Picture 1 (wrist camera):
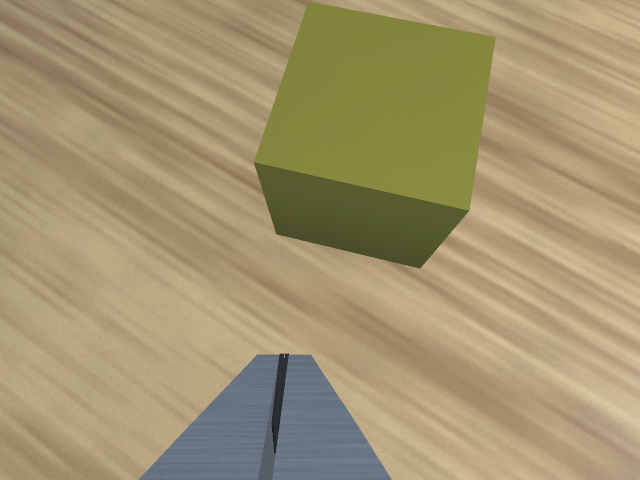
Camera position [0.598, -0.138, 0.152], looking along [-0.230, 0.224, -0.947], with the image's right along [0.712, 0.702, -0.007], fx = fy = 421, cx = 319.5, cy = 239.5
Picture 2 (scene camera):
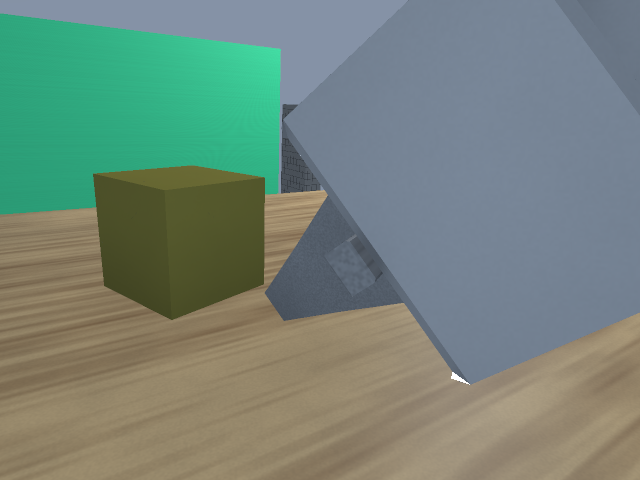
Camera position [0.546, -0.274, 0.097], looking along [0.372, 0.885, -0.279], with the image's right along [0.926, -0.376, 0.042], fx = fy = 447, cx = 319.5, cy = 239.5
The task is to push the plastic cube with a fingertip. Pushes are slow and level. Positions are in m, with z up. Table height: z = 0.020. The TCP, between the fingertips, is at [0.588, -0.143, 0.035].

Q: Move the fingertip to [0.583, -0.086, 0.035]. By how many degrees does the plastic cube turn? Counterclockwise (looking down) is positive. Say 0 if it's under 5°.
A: 23
